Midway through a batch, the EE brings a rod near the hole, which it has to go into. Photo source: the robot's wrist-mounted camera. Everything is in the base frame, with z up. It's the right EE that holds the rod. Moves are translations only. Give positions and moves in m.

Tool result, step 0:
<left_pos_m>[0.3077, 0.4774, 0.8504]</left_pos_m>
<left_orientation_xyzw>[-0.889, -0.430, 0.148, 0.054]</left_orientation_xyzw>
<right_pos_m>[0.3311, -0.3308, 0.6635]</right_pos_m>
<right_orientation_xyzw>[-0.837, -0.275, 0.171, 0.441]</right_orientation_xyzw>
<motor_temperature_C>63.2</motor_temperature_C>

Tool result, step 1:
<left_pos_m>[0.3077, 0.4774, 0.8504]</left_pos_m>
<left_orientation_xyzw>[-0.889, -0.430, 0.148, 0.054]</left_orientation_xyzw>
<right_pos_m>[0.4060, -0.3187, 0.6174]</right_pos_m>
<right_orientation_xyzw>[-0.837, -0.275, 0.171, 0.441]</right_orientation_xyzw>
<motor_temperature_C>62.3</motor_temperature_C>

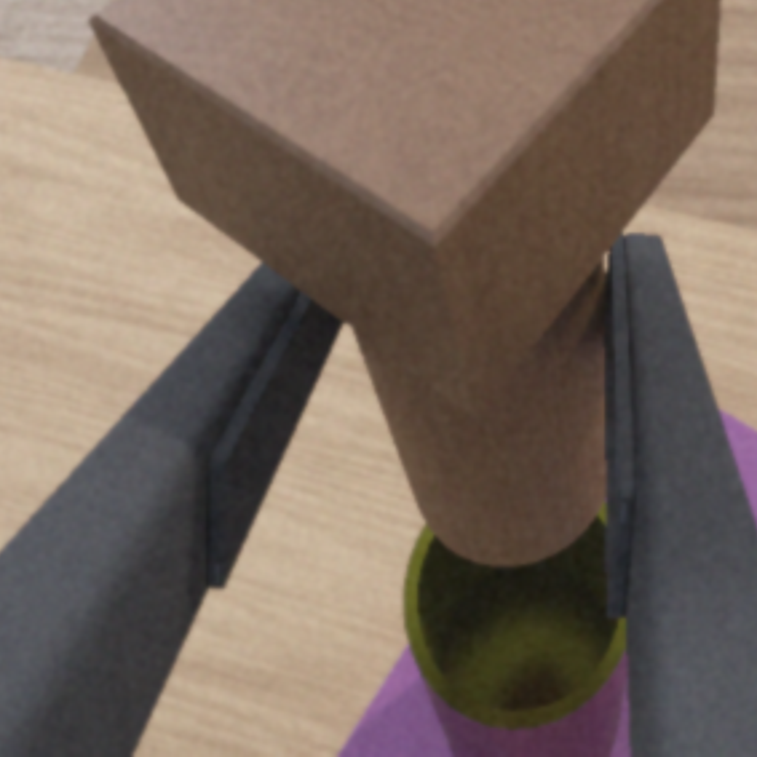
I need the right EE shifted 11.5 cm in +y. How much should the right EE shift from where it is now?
[0.0000, 0.1150, 0.0000]
